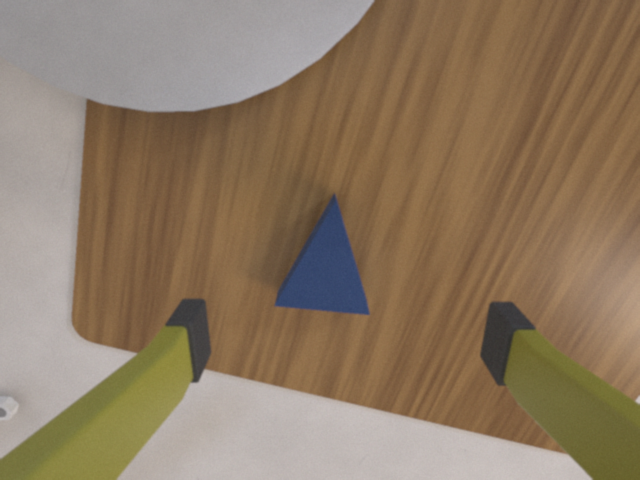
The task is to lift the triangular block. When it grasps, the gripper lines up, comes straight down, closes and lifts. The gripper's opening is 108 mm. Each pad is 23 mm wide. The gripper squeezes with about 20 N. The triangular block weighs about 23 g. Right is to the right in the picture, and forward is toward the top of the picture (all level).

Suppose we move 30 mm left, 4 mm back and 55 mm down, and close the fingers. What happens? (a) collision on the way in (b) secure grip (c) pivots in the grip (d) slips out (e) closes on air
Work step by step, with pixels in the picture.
Open fingertips: (183, 274) and (386, 276)
Their height above the table: 8 mm
Way in: clear.
The fingers overlap it by 8 mm from their tips.
Width at the pads: 46 mm
Once gripped, the pads press on it head-on.
Weight: about 23 g
Center of mass: (326, 269), 4 mm horizontally from the middle of where it's gripped
The pads can hold that.
Answer: b
